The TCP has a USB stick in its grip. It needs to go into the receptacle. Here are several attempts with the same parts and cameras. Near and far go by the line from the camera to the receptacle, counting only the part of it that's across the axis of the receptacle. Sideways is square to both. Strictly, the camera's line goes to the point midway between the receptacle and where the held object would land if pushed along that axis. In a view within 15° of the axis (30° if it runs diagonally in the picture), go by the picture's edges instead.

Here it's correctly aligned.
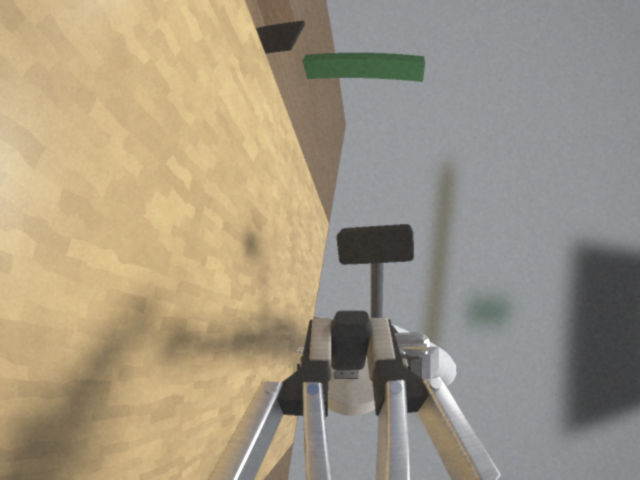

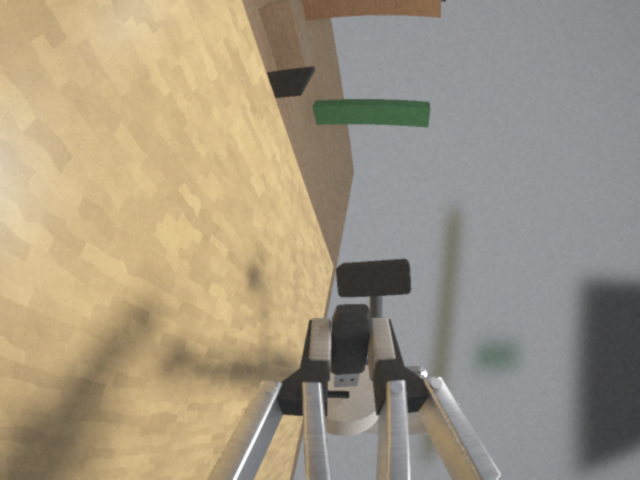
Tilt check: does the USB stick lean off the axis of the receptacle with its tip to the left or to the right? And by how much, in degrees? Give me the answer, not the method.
1° left
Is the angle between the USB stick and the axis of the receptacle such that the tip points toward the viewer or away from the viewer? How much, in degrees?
3° toward

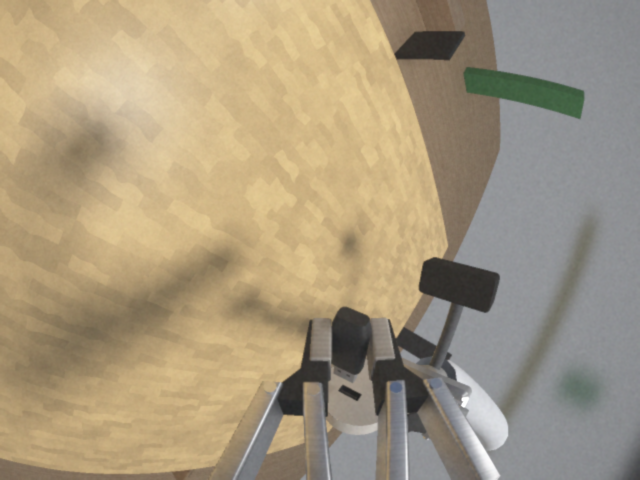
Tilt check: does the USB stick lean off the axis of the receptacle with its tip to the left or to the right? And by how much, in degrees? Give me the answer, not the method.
1° left
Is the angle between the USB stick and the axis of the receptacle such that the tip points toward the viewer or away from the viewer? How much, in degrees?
1° toward

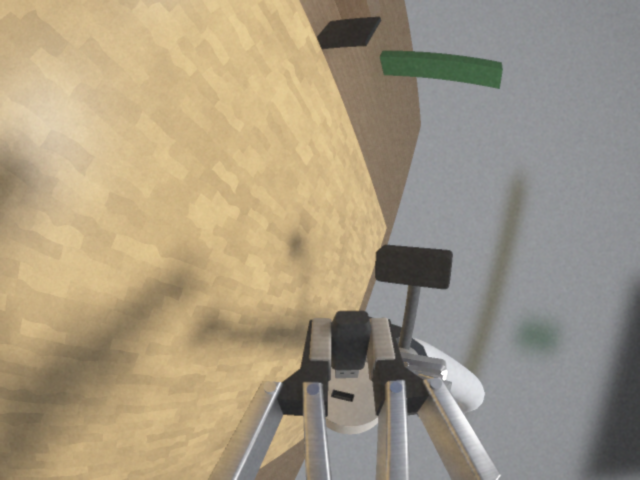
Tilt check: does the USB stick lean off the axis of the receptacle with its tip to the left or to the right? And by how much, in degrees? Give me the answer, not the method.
0°
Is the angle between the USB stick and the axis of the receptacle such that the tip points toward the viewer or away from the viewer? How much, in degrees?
1° toward

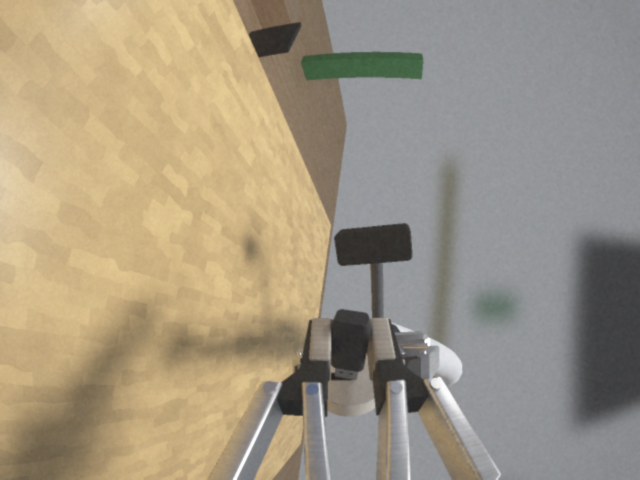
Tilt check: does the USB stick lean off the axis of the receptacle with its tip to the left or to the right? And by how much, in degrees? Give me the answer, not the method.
2° left
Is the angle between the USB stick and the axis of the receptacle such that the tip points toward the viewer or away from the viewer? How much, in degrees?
0°

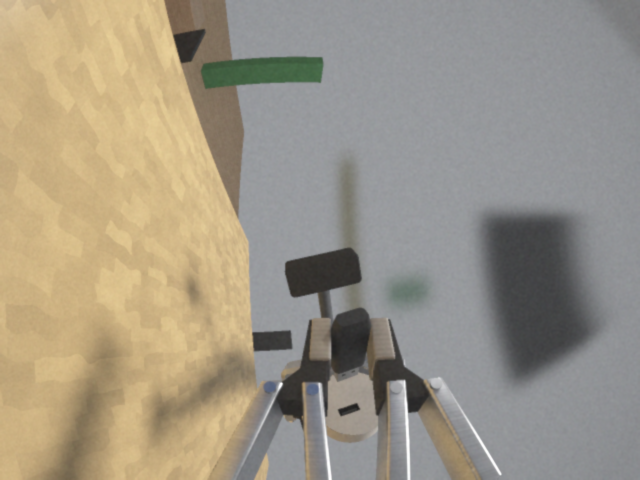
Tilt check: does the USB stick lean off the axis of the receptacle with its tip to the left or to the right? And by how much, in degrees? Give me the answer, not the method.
2° right
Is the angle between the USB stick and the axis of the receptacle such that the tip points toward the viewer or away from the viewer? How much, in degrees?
1° away

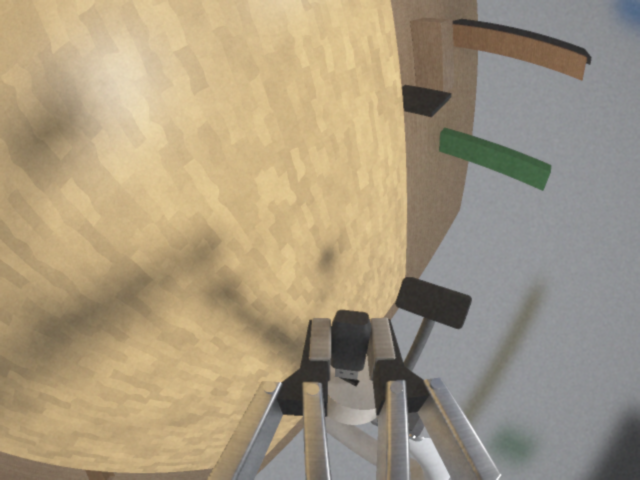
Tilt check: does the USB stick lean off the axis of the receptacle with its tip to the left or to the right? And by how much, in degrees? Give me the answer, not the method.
9° right
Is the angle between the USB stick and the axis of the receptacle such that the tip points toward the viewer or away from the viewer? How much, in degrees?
14° away

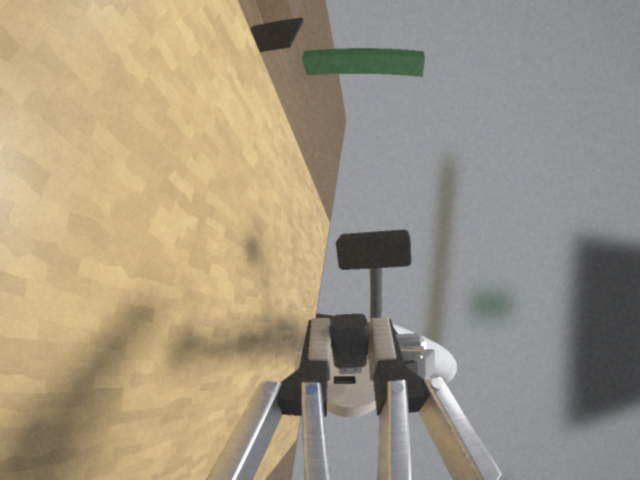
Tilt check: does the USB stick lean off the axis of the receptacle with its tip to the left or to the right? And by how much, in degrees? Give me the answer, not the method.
3° right
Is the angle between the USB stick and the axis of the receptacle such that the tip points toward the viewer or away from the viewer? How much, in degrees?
5° away
